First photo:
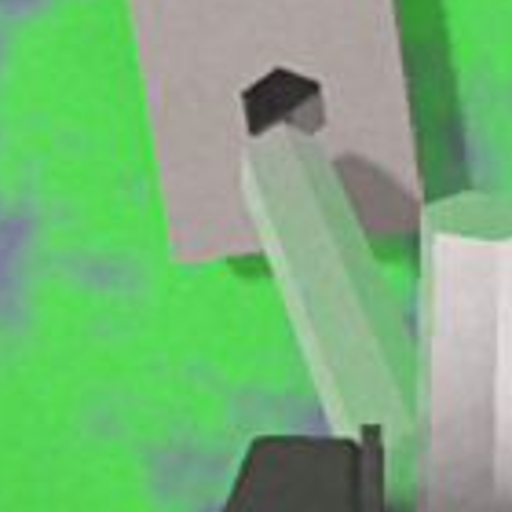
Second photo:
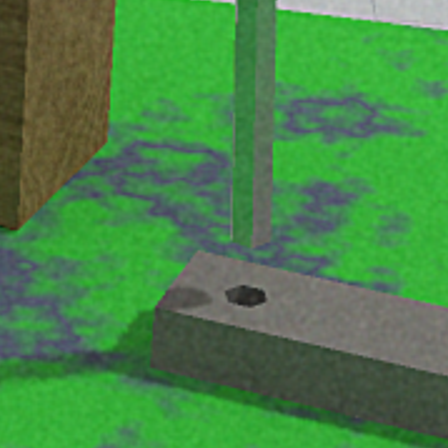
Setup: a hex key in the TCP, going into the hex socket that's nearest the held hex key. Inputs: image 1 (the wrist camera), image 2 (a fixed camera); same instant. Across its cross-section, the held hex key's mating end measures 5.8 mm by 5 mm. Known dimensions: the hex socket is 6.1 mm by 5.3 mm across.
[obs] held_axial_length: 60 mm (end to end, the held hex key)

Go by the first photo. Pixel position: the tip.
[280, 163]

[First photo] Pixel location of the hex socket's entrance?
[284, 108]

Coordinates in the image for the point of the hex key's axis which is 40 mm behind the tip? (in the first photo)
[402, 455]

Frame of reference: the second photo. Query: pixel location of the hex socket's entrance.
[246, 296]

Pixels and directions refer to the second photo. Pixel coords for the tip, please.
[251, 236]

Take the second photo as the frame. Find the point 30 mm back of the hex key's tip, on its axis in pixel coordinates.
[255, 49]

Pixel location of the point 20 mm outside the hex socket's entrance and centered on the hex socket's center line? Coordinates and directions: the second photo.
[257, 161]

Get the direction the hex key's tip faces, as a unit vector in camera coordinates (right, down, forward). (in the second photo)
[0.03, 0.80, 0.60]

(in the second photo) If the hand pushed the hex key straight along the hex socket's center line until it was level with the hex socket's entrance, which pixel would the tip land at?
[246, 296]

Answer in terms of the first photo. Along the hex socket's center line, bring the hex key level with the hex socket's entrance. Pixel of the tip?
[284, 108]

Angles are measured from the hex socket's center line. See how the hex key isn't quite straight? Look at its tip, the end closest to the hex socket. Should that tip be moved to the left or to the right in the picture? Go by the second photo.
Left

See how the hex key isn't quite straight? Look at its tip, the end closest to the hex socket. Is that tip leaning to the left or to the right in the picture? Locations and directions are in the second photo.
Right

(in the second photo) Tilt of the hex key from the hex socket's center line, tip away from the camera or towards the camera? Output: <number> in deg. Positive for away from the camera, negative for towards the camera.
10

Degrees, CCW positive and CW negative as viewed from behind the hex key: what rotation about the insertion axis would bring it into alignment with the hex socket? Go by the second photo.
9°

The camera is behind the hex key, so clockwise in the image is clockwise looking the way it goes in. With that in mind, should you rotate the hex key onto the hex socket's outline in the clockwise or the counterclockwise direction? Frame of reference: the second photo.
Rotate it in the counterclockwise direction.

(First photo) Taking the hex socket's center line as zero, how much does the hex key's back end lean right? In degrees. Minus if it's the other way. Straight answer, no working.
10

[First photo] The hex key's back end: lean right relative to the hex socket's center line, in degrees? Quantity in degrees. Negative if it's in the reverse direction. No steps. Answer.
10
